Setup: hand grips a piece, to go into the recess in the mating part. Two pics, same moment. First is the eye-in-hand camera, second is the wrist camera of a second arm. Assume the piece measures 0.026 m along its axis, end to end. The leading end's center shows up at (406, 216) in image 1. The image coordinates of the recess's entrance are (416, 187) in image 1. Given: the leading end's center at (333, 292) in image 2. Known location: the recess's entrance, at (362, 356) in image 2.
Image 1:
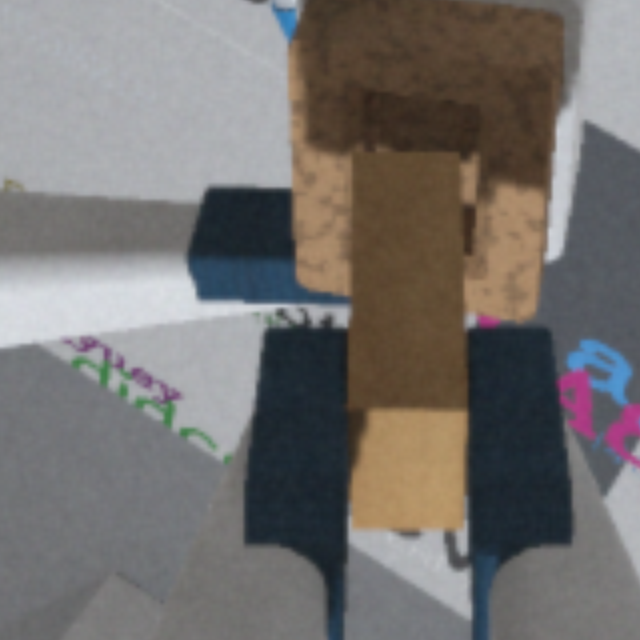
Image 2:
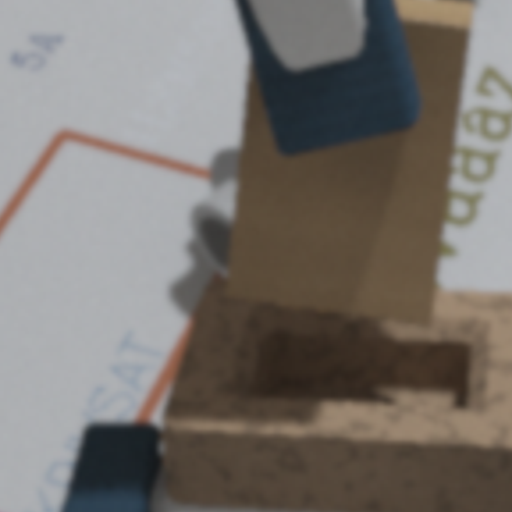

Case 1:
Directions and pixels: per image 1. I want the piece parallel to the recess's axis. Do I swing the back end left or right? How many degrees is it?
12° left

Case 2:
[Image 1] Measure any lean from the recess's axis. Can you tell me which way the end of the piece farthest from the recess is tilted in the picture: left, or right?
Right

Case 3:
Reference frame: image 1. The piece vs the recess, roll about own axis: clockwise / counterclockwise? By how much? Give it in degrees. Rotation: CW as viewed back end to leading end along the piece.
0°

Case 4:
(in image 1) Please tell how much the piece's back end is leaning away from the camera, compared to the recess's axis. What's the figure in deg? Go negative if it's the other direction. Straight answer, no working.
4

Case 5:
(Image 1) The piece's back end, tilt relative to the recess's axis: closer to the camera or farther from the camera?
farther

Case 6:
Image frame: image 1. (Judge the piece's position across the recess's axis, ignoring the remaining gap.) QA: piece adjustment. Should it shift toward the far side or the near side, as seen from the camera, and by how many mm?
Far side, 2.5 mm

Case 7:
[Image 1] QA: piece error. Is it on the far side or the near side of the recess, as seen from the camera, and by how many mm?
Near side, 2.5 mm
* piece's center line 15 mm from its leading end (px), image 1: (407, 357)
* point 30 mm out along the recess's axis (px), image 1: (346, 445)
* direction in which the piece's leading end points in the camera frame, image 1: [0.02, -0.71, 0.70]
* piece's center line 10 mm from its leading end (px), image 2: (346, 183)
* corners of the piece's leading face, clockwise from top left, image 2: (242, 260), (436, 287), (431, 326), (225, 297)
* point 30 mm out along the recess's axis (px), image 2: (359, 43)
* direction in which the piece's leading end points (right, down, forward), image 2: [-0.11, 0.95, 0.29]
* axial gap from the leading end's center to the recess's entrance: 6.3 mm
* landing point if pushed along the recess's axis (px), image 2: (334, 353)
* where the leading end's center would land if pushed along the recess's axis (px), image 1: (420, 167)

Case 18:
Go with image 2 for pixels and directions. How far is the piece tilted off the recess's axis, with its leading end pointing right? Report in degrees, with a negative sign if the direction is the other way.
-7

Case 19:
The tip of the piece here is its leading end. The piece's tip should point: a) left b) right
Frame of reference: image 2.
b
